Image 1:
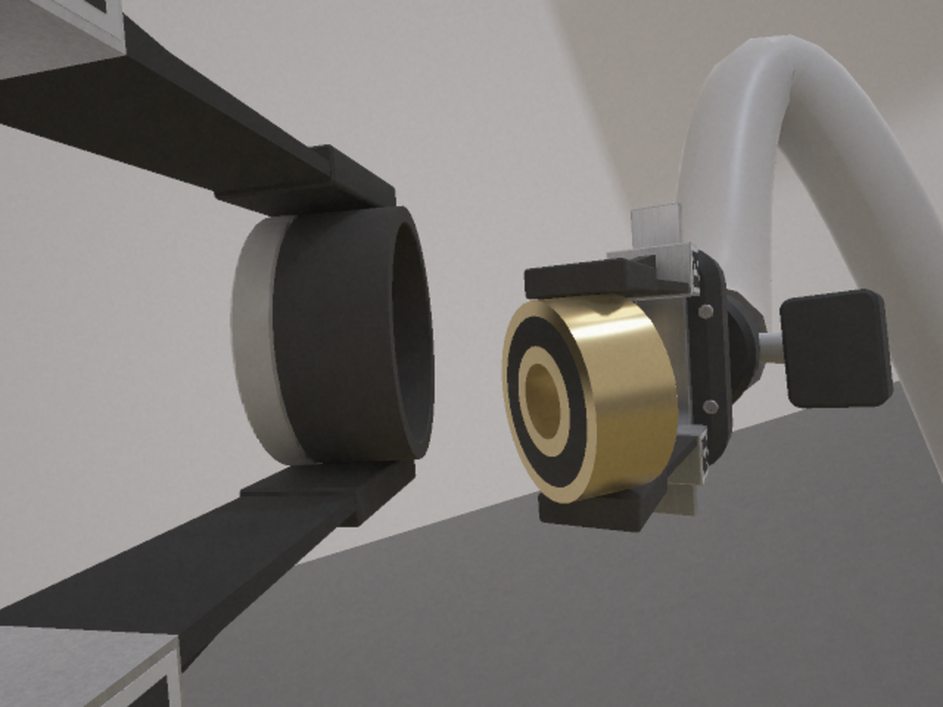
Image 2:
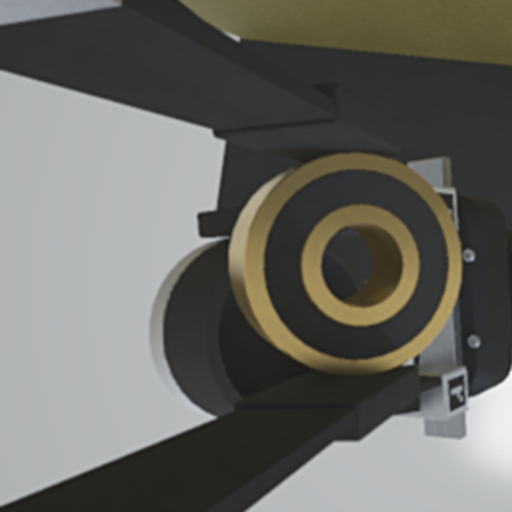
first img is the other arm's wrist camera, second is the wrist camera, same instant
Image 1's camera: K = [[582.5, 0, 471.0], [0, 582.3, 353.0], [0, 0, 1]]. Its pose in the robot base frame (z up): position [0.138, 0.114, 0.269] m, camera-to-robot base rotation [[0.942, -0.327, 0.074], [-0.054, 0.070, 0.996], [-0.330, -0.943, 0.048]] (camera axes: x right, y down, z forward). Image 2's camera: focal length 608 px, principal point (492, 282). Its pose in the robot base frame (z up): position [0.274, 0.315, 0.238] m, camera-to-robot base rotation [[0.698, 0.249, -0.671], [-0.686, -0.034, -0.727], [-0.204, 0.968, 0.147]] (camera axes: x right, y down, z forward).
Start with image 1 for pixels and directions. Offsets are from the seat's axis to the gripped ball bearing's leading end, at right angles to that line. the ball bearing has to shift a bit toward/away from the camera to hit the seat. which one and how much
toward, 9 mm
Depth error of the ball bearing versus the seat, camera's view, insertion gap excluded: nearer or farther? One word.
farther
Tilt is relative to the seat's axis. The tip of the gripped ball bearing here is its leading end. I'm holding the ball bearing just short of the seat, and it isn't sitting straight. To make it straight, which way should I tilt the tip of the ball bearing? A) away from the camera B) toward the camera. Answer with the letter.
A
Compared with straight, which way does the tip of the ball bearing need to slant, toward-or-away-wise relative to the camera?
Away from the camera
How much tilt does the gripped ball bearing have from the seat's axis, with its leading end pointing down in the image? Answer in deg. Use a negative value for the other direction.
4
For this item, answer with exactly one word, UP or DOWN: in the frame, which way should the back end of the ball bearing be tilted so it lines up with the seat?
DOWN
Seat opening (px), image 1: (416, 333)
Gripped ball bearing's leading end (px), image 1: (541, 401)
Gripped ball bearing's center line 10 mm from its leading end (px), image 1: (581, 394)
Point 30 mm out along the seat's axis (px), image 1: (562, 323)
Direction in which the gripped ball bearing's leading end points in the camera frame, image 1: [-0.94, 0.12, -0.33]
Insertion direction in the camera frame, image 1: [-1.00, 0.06, 0.07]
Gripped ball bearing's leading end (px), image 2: (335, 262)
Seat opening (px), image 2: (301, 329)
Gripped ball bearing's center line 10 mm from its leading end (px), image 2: (350, 264)
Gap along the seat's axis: 25 mm
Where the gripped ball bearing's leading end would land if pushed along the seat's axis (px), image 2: (268, 266)
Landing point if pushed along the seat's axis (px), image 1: (427, 408)
